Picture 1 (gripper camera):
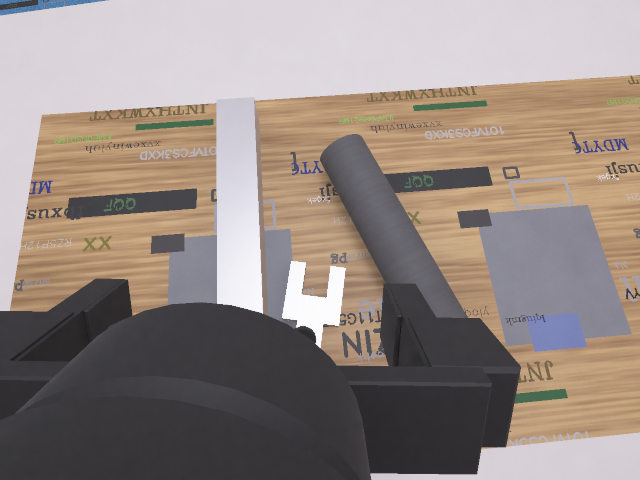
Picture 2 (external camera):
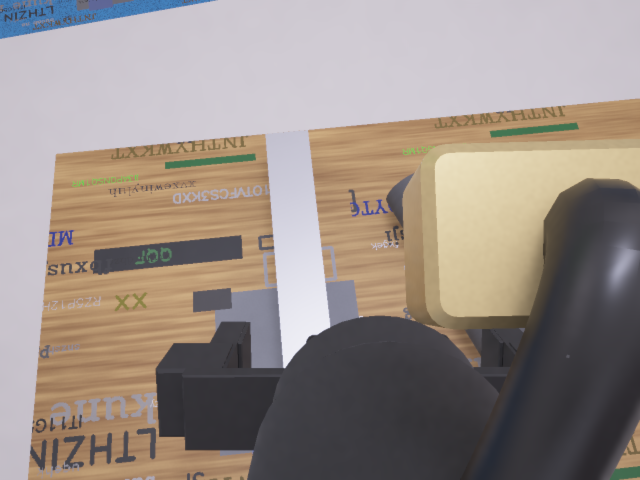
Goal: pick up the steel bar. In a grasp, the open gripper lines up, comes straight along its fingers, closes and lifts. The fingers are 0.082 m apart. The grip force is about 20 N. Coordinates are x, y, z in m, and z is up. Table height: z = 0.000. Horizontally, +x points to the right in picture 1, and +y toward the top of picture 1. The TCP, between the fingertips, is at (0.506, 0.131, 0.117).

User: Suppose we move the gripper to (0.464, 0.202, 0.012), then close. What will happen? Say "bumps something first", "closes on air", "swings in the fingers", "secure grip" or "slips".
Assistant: secure grip

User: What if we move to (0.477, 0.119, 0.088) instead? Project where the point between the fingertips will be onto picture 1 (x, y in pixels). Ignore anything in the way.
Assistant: (191, 352)

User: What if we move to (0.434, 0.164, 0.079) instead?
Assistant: (109, 246)

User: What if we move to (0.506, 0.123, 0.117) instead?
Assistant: (255, 335)

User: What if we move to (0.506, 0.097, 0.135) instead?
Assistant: (239, 431)
